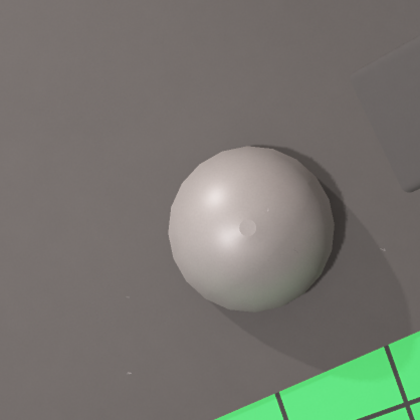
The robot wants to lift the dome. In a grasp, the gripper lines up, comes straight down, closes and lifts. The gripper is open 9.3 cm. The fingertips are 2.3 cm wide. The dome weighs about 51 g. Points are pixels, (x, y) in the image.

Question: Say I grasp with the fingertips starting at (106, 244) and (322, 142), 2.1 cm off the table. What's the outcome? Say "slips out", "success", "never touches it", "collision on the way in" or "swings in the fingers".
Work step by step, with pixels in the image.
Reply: Way in: clear.
The fingers overlap it by 1.3 cm from their tips.
They meet a corner or a slope.
That's too steep for friction to hold.
Answer: slips out
